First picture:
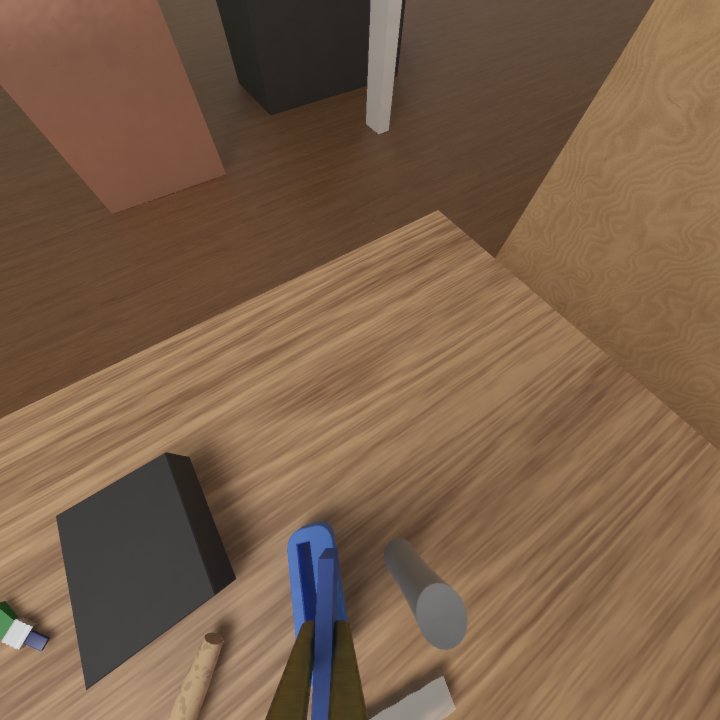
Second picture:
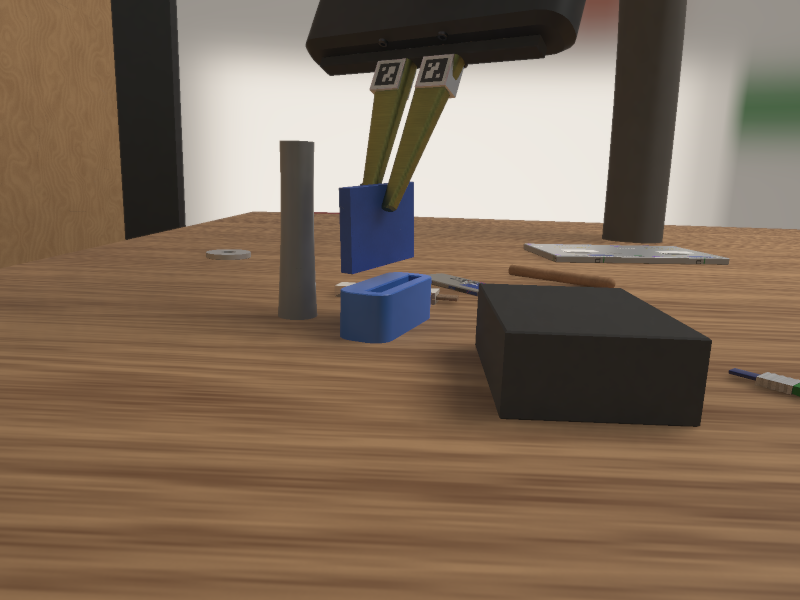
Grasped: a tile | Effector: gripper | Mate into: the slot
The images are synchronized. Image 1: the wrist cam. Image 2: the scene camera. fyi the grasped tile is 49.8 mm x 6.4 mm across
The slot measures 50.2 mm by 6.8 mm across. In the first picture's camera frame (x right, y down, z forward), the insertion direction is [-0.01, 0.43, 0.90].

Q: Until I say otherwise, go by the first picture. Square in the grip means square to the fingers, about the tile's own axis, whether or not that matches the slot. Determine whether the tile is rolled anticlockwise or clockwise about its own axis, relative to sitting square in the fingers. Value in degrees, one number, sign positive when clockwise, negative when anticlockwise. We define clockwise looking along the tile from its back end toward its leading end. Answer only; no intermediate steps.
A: 0
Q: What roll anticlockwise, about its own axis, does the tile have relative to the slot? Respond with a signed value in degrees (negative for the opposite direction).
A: -12
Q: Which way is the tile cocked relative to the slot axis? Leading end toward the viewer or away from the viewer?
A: Away
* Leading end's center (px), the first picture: (330, 610)
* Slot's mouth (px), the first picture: (310, 600)
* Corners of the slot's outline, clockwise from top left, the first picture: (297, 544), (309, 541), (325, 664), (310, 669)
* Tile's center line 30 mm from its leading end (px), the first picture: (325, 634)
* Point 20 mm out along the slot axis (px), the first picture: (304, 616)
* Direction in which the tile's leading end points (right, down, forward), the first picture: [-0.01, 0.49, 0.87]
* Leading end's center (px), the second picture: (379, 264)
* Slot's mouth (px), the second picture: (395, 282)
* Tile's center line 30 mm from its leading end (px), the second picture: (378, 202)
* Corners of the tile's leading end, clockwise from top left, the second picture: (341, 272), (403, 256), (413, 257), (352, 274)
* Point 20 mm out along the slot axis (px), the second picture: (396, 240)
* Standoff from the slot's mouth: 7.3 mm
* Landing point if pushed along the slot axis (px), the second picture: (379, 279)
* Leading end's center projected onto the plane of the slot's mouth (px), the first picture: (331, 604)
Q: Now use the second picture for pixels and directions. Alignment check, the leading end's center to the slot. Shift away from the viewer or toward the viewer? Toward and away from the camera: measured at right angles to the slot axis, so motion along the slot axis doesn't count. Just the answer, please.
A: Toward
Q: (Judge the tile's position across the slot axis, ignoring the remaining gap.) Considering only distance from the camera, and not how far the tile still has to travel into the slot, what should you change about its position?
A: Move it closer to the camera
